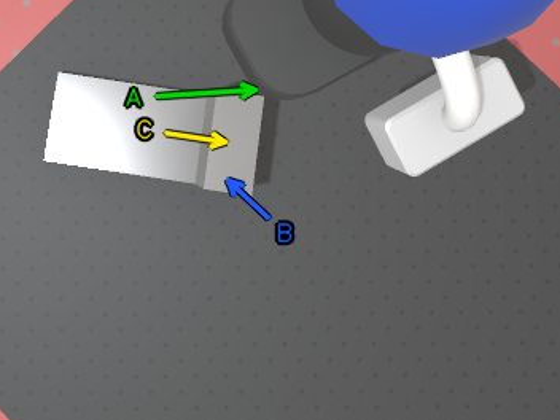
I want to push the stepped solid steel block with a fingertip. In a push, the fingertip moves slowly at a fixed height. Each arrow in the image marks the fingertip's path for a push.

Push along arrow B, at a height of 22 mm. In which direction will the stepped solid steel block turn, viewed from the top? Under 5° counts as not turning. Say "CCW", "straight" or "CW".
straight
